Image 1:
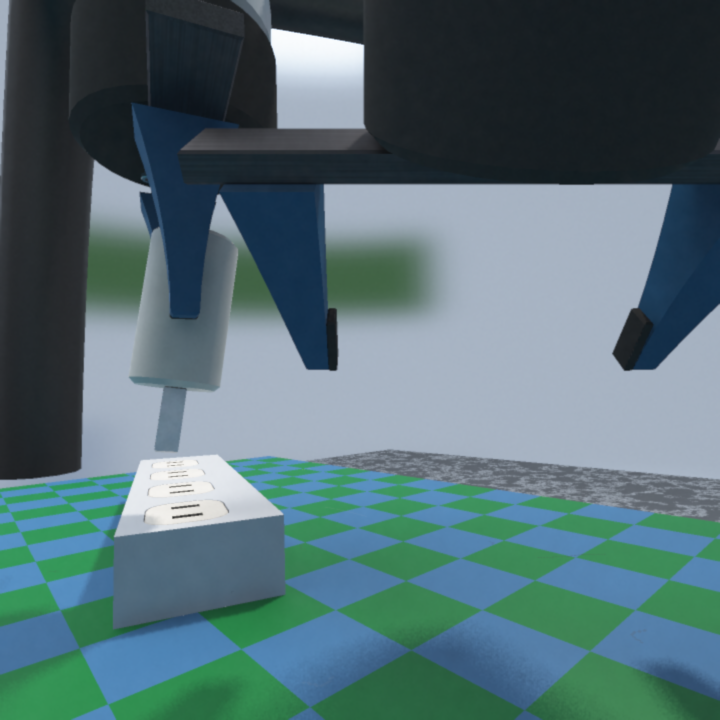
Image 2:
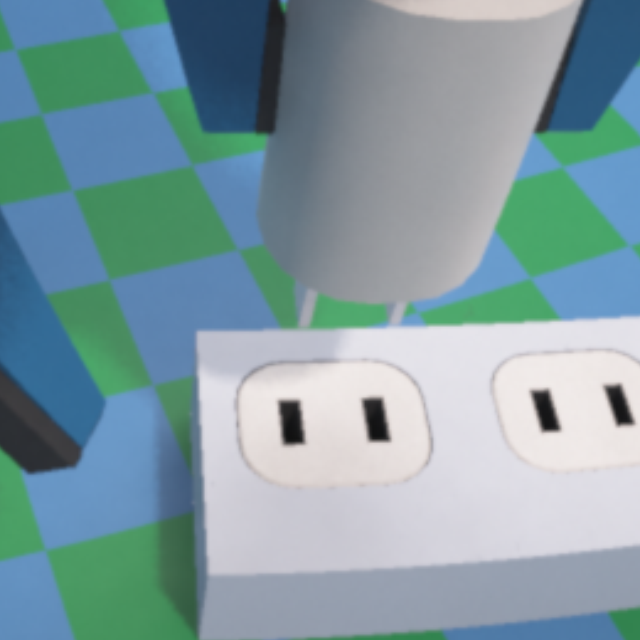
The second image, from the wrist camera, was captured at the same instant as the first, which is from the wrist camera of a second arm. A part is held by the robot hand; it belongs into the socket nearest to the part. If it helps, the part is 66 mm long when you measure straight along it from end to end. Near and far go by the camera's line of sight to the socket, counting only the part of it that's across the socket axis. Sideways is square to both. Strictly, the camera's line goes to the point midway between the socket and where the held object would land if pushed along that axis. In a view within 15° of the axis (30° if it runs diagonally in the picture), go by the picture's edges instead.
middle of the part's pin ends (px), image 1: (165, 450)
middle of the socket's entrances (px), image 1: (186, 511)
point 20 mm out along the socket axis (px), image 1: (186, 444)
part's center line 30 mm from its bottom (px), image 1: (180, 352)
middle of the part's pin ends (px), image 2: (346, 308)
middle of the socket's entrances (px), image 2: (334, 420)
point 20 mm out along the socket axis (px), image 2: (354, 333)
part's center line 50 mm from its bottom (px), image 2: (420, 40)
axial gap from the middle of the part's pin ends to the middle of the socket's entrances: 1.85 cm
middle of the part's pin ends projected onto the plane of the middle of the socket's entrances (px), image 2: (328, 389)
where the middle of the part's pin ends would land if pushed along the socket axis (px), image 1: (165, 513)
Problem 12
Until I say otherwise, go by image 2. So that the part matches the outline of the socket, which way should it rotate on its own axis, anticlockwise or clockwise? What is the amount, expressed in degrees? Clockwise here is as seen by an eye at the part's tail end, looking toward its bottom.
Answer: 0°
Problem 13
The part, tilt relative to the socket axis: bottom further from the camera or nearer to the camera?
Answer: further
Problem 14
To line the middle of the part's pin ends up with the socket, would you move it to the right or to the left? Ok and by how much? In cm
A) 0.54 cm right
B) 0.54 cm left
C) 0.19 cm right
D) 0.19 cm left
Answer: C
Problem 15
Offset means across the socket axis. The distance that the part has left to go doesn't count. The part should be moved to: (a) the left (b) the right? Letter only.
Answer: b
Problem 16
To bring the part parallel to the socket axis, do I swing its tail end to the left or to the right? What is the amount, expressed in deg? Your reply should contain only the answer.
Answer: left, 3°
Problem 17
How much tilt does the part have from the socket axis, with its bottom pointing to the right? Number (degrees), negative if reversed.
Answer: -3
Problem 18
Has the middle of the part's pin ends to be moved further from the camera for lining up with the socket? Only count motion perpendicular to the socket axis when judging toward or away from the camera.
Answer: no
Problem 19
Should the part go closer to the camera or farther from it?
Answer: Closer
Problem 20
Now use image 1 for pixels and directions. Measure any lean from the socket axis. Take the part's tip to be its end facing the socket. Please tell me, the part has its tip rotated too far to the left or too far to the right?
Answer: Too far to the left.
